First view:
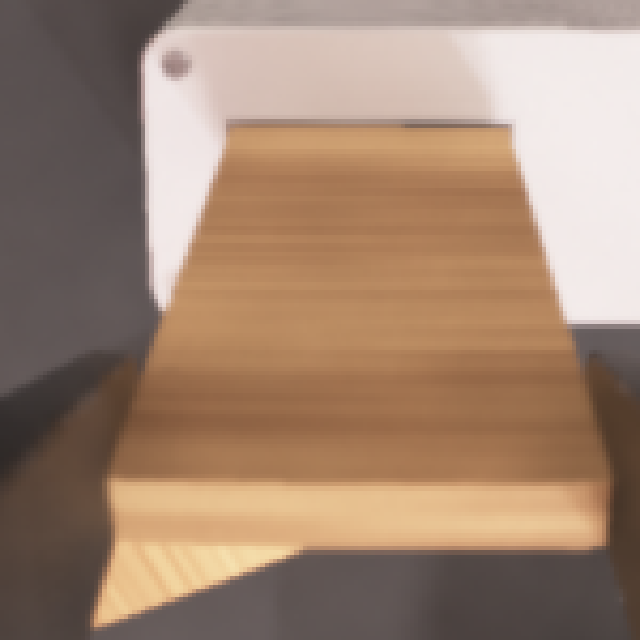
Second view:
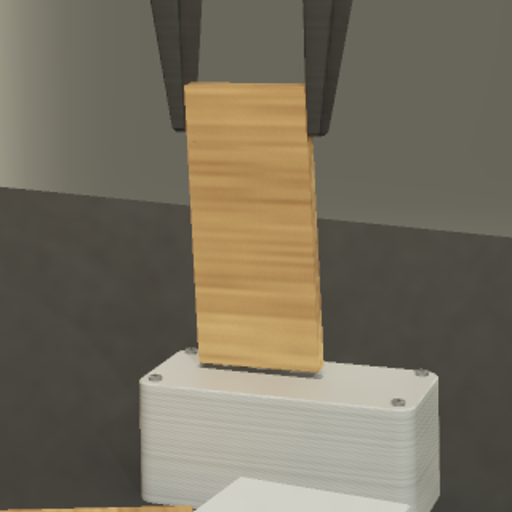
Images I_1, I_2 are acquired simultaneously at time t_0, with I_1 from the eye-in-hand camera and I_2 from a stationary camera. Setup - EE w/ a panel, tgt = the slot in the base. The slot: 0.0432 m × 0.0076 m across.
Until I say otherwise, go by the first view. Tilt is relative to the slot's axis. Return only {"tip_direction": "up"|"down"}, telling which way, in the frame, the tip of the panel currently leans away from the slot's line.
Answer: {"tip_direction": "up"}
